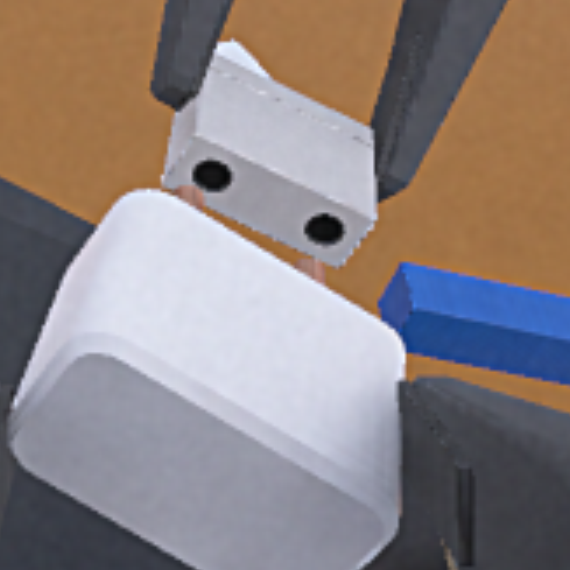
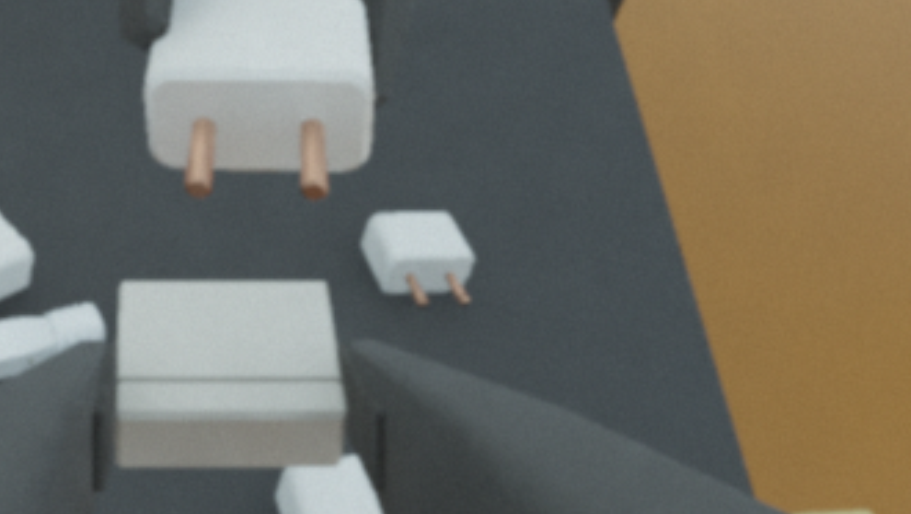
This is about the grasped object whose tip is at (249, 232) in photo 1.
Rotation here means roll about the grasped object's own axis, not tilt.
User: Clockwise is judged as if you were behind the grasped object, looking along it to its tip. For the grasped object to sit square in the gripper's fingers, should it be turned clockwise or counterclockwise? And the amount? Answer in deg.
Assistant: Counterclockwise, 30°
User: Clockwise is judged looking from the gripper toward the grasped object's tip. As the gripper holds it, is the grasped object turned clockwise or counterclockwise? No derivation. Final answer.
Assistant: Clockwise
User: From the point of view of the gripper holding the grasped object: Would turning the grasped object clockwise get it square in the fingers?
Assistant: No
